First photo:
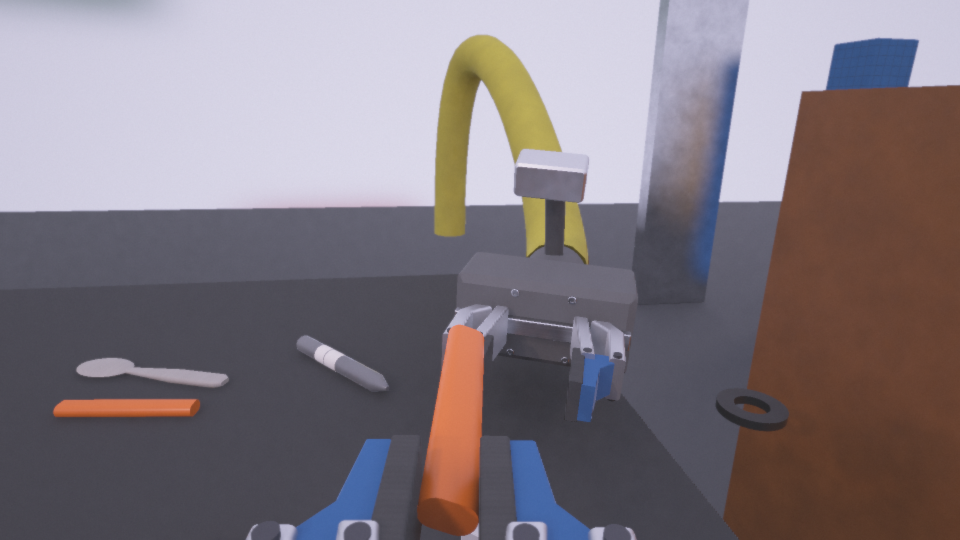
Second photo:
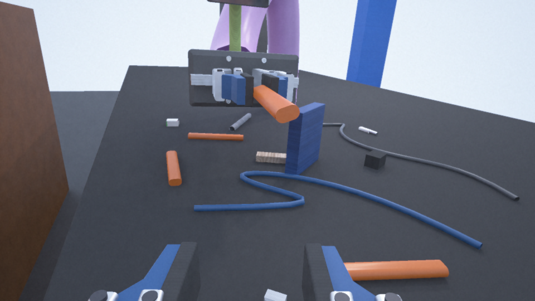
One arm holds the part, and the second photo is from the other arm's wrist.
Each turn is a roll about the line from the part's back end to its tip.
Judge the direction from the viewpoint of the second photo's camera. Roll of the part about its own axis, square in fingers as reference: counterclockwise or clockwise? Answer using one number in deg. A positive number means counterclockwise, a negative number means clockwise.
20
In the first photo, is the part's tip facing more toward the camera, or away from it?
away
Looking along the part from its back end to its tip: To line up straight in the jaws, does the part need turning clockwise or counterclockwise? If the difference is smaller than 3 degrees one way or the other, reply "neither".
counterclockwise
